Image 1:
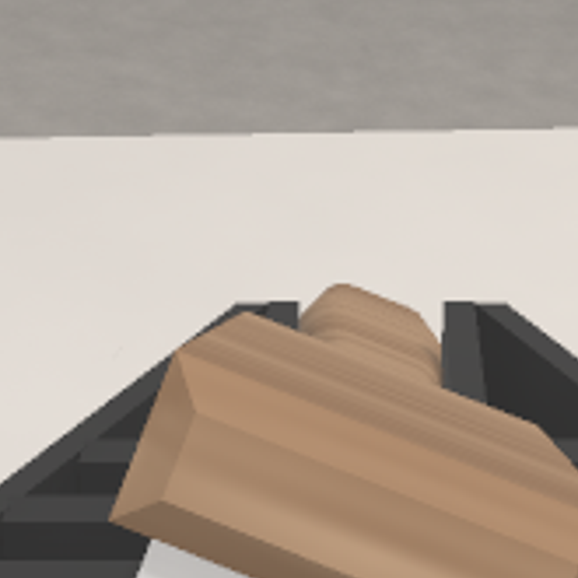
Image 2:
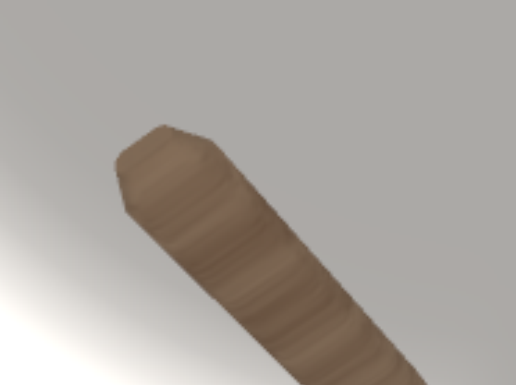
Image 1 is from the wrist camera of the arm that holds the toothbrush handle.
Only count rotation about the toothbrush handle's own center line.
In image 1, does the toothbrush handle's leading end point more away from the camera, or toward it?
Away
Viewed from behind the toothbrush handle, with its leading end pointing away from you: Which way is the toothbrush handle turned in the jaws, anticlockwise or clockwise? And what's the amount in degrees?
Clockwise, 21°
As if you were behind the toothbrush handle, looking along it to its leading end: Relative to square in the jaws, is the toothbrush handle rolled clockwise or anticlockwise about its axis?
Clockwise
